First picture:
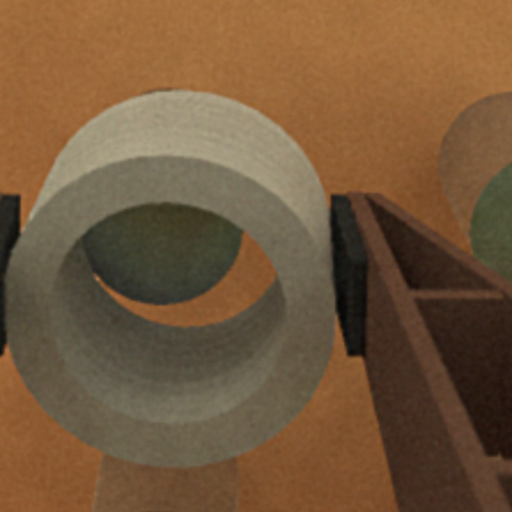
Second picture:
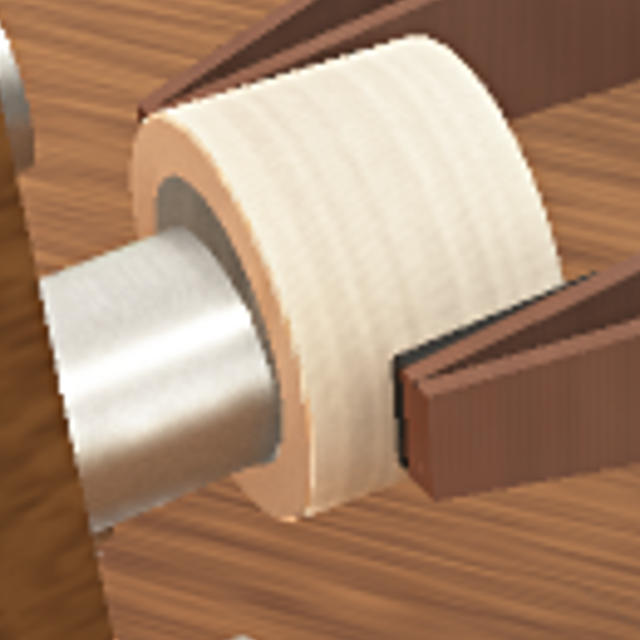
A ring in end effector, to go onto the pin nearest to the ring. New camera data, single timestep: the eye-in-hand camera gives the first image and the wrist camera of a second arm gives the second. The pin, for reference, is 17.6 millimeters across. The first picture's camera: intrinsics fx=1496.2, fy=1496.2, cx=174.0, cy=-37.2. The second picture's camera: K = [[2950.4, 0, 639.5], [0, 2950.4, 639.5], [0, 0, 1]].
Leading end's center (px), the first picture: (183, 230)
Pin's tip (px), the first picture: (159, 225)
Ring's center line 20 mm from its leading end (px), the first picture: (168, 313)
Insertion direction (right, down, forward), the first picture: [0.04, -0.16, 0.99]
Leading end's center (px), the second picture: (217, 321)
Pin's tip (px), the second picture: (221, 344)
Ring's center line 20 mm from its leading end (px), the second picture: (464, 239)
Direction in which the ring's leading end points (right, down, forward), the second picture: [-0.86, 0.34, -0.37]
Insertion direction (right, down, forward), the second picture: [-0.84, 0.40, -0.36]
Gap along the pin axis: 1.0 mm
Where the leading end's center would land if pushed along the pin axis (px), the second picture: (205, 326)
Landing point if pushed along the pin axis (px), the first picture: (183, 227)

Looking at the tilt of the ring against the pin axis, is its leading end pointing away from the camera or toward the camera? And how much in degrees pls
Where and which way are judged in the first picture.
Toward, 3°

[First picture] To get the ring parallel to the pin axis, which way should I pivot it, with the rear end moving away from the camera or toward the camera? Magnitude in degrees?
Toward, 3°

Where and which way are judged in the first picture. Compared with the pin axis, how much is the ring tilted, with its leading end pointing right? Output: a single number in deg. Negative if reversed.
2

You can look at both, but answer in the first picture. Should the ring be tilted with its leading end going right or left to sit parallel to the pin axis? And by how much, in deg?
Left, 2°

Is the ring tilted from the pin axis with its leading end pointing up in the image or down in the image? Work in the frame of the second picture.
Up

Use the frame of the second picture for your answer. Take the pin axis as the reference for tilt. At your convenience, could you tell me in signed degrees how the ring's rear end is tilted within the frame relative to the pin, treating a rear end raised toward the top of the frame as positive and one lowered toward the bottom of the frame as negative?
-3°

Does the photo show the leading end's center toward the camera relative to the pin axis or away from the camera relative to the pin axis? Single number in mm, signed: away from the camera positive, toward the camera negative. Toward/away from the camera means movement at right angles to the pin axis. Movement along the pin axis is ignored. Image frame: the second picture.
2.0

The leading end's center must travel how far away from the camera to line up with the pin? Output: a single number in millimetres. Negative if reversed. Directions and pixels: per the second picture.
-2.0
